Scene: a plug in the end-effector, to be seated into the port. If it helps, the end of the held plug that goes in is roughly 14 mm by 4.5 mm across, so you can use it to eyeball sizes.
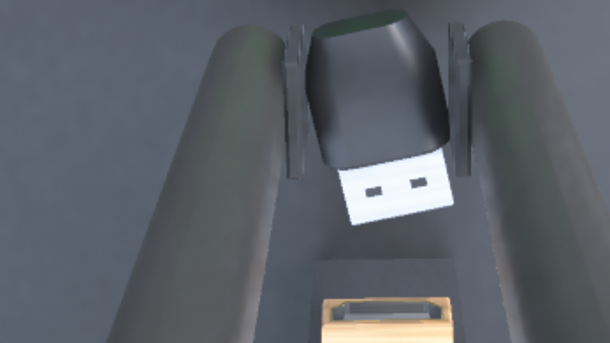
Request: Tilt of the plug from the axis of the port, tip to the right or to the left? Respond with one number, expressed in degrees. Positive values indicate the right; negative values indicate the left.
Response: 11.5
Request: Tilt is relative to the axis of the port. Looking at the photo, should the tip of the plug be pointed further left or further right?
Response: It should be pointed further left.
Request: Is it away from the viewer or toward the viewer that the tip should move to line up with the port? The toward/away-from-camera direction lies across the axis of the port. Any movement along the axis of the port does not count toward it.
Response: toward
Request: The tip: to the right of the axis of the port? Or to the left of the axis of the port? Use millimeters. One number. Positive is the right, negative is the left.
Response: 2
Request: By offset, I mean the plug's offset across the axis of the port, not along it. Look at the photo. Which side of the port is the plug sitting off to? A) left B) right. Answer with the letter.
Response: B
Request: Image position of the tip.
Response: (402, 209)
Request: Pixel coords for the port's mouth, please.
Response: (386, 310)
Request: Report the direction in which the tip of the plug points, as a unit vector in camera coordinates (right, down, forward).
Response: [0.22, 0.94, 0.27]
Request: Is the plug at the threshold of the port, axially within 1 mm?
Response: no
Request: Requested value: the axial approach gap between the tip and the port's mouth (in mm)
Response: 10
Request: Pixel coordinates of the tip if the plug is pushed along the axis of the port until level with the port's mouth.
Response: (403, 274)
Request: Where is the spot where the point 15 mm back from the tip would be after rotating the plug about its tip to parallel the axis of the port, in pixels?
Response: (401, 105)
